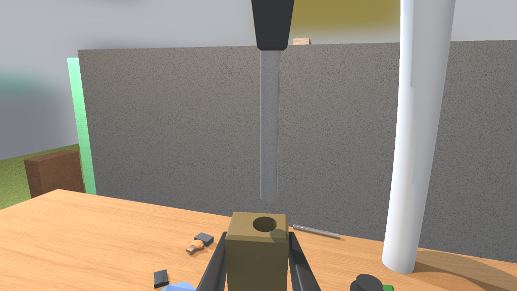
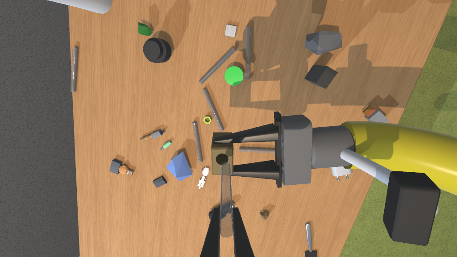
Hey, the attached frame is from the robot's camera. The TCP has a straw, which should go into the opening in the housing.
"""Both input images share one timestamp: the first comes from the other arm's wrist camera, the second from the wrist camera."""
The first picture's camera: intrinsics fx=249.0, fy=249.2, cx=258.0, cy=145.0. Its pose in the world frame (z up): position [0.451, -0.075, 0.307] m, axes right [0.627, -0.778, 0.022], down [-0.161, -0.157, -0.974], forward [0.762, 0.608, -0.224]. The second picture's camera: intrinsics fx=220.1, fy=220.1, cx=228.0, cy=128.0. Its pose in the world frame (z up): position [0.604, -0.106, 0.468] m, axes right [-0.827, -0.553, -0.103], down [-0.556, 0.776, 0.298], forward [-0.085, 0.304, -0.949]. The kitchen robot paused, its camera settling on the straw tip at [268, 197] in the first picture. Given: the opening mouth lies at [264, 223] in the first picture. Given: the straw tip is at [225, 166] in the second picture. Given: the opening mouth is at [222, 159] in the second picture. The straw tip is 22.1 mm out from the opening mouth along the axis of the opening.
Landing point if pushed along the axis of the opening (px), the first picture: [268, 228]
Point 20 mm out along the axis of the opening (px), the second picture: [222, 167]

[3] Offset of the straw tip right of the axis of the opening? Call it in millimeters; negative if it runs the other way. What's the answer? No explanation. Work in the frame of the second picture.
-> 4.5

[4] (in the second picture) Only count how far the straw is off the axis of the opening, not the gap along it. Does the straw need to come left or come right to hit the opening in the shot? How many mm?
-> Left, 4.5 mm
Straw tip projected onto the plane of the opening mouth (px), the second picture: [225, 157]
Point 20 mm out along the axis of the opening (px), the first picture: [265, 196]
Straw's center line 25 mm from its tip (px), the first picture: [269, 158]

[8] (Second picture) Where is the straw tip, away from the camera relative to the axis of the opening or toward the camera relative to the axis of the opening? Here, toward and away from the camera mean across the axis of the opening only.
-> Toward

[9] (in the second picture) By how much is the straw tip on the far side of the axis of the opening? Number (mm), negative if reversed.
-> -2.4
